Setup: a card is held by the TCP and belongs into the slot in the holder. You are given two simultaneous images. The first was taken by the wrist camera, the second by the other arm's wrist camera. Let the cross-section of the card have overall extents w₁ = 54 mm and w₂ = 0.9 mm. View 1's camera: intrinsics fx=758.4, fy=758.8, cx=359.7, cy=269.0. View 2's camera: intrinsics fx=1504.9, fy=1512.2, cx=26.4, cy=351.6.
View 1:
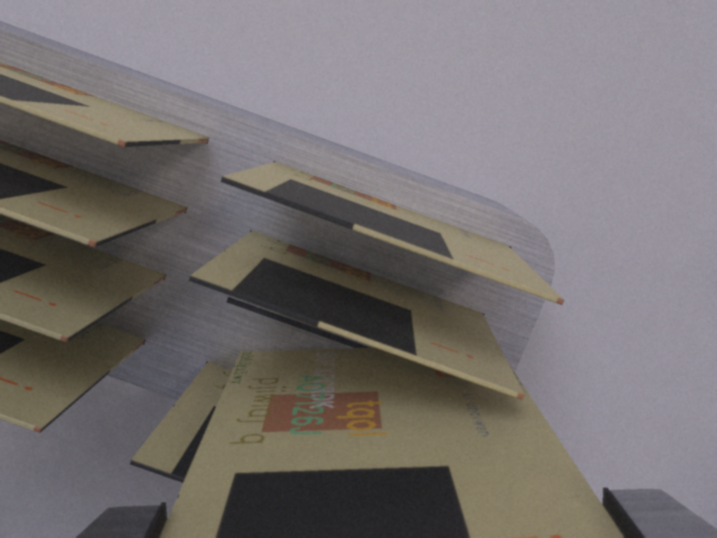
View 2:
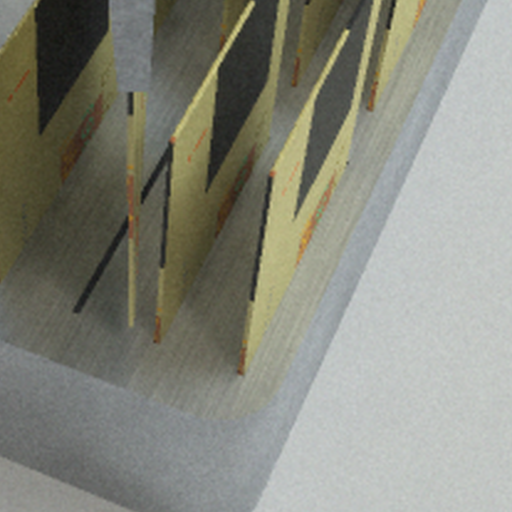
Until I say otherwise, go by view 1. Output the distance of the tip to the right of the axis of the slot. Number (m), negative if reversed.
0.0058
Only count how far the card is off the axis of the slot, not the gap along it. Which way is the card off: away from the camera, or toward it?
toward
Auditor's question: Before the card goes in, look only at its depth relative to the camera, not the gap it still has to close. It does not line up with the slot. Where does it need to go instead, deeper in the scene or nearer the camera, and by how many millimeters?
Deeper in the scene, 1.4 mm
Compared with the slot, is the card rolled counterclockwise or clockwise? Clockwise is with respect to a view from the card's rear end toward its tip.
Counterclockwise
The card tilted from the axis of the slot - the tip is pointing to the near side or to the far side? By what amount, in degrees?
1° to the near side
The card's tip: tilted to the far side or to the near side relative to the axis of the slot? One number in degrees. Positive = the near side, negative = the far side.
1
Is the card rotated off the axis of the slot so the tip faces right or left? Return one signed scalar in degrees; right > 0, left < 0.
-4
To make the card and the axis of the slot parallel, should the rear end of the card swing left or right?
Left
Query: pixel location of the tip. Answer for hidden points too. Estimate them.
(368, 349)
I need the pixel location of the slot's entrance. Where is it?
(342, 340)
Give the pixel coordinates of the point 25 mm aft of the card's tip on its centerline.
(372, 392)
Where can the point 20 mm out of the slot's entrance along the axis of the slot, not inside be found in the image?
(336, 368)
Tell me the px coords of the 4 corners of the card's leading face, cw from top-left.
(246, 351), (489, 343), (489, 347), (247, 355)
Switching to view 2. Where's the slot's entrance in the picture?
(136, 206)
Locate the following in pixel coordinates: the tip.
(138, 202)
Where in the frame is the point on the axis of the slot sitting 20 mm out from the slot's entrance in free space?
(140, 133)
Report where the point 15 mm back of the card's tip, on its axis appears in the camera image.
(138, 149)
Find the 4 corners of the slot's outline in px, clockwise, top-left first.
(187, 112), (193, 114), (80, 310), (73, 307)
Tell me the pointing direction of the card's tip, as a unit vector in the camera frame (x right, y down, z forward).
[0.06, 0.52, 0.85]
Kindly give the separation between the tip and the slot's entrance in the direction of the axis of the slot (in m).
0.0083
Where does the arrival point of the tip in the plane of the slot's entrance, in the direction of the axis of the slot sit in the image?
(137, 231)
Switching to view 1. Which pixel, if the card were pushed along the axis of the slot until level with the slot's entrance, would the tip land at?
(369, 338)
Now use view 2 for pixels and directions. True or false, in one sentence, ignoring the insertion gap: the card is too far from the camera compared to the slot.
False, it is not too far from the camera.
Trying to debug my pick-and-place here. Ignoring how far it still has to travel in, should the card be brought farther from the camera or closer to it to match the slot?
Farther
